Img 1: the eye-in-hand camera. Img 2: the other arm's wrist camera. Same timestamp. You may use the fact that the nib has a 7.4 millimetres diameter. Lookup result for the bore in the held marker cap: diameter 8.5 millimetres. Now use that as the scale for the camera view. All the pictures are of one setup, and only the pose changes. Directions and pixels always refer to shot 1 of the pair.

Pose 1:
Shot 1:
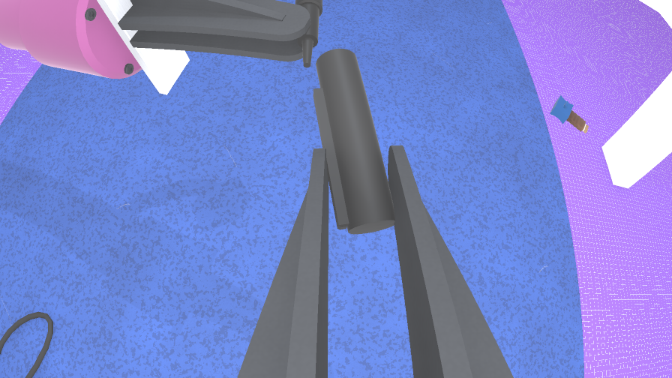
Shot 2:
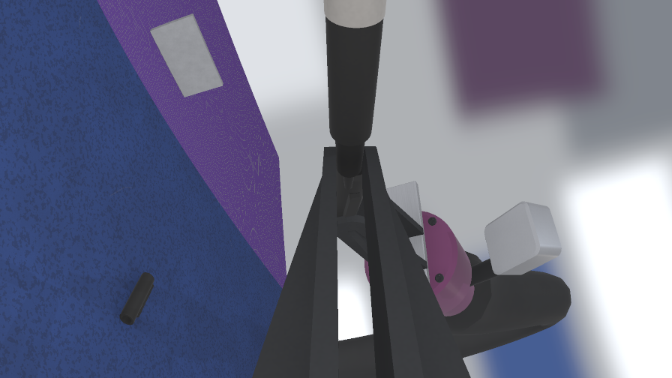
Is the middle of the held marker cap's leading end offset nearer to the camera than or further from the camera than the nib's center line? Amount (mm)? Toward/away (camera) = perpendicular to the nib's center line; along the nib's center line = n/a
3 mm nearer

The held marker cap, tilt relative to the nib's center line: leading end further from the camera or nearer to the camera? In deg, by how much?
3° nearer
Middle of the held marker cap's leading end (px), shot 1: (336,61)
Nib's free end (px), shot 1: (307,65)
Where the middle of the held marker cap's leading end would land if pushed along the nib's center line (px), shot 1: (335,58)
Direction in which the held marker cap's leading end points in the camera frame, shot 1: [-0.18, -0.93, 0.31]

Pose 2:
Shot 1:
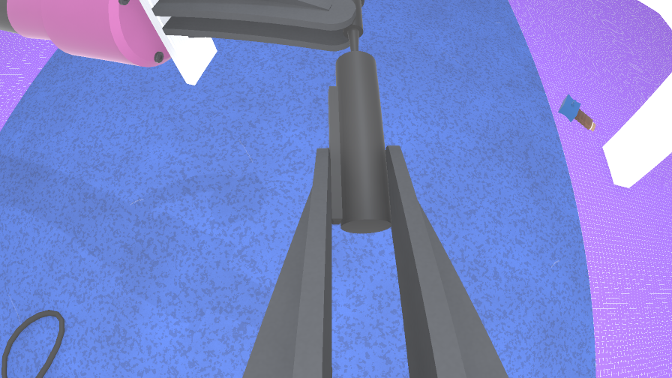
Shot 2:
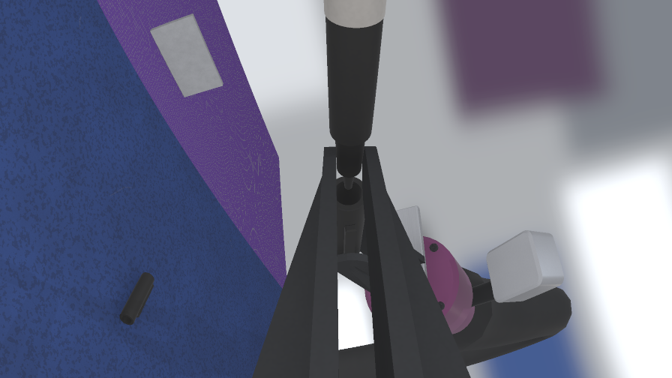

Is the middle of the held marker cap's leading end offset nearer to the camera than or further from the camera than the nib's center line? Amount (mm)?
0 mm

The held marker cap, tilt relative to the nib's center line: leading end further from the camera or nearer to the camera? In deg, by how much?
0°
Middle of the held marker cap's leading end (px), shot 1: (355,63)
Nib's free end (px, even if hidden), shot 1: (354,54)
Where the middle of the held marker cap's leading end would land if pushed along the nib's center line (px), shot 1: (354,54)
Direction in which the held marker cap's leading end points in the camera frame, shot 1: [-0.03, -0.93, 0.38]

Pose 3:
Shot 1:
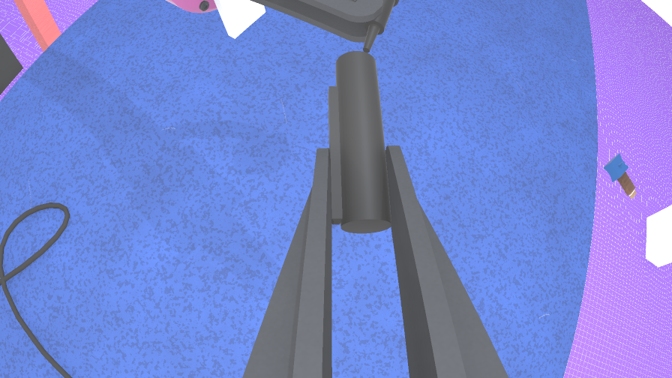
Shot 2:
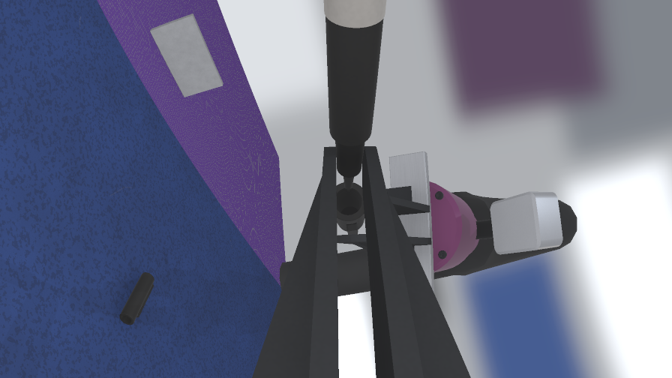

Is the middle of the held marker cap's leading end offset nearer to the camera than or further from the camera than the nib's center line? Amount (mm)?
0 mm

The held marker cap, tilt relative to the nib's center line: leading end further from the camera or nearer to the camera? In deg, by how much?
7° further
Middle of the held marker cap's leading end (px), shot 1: (355,63)
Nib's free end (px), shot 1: (366,50)
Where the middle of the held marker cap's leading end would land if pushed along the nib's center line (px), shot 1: (361,49)
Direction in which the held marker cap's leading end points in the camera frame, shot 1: [-0.03, -0.93, 0.38]

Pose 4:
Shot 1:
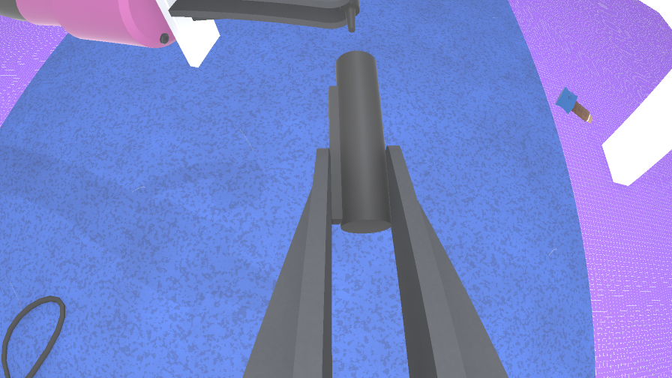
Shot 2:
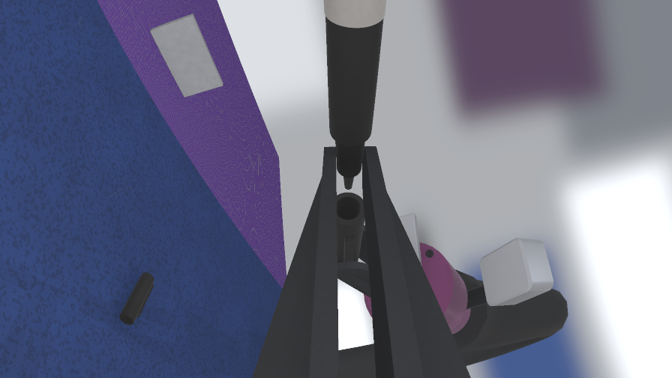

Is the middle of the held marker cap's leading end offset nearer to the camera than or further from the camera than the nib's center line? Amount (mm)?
0 mm

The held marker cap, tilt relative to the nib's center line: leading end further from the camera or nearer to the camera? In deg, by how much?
0°
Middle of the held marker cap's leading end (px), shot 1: (355,63)
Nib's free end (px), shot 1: (351,30)
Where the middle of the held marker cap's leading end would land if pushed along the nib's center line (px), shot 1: (353,29)
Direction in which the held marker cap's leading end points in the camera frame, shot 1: [-0.02, -0.93, 0.37]

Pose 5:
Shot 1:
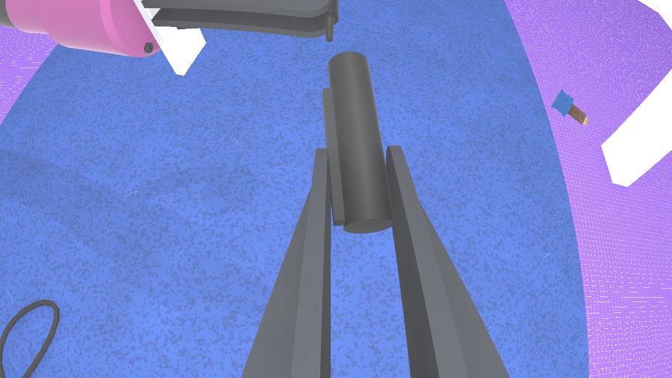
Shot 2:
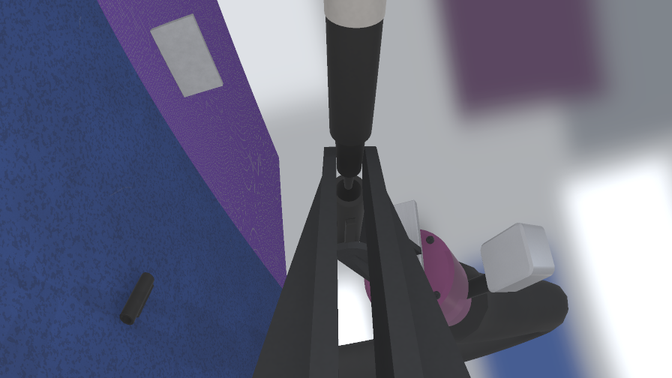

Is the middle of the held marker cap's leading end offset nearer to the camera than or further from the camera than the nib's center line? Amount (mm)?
1 mm nearer

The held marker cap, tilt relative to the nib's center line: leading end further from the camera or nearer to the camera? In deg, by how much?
0°
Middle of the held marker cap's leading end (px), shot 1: (347,64)
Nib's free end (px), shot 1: (329,39)
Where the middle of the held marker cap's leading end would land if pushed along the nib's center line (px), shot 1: (346,38)
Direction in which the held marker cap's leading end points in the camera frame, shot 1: [-0.09, -0.92, 0.38]
